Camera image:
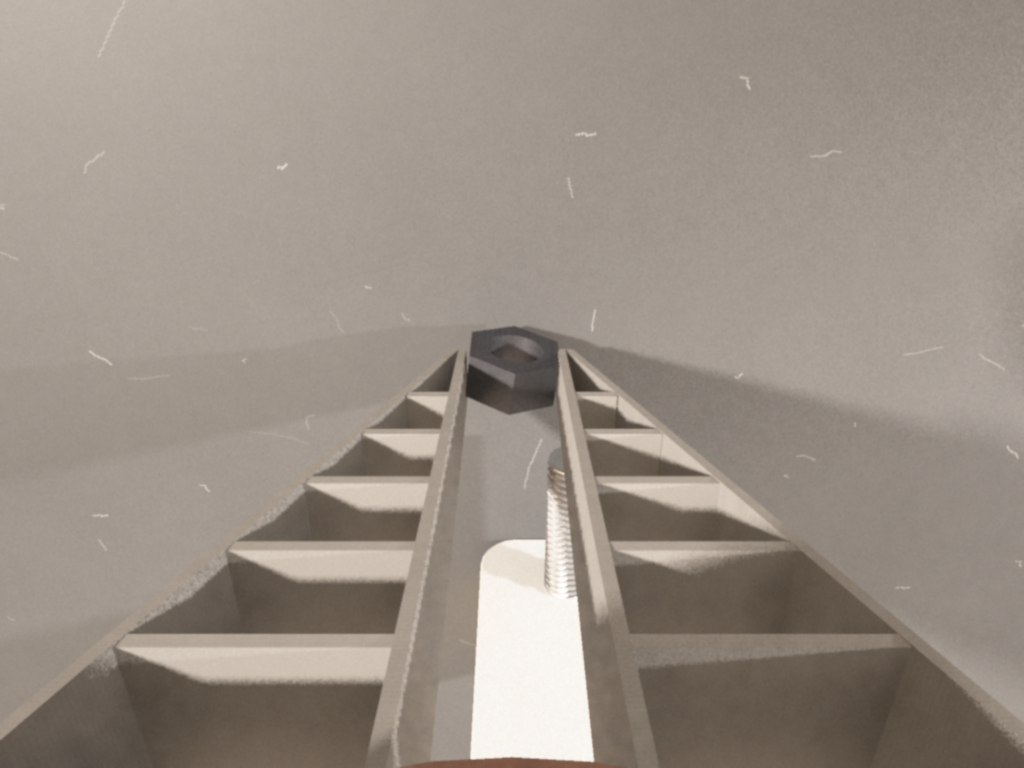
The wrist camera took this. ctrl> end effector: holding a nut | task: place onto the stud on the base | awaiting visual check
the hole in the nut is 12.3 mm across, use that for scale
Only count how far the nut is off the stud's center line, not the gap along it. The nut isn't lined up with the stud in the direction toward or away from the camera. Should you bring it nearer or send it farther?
Nearer
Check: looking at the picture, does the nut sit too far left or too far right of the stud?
Too far left
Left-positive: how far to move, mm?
-15.0 mm
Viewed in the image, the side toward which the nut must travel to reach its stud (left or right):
Right
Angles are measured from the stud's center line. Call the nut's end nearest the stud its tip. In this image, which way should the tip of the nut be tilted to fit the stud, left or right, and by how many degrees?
Right, 7 degrees
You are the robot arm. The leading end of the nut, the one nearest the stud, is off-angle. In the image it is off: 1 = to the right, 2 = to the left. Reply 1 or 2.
2
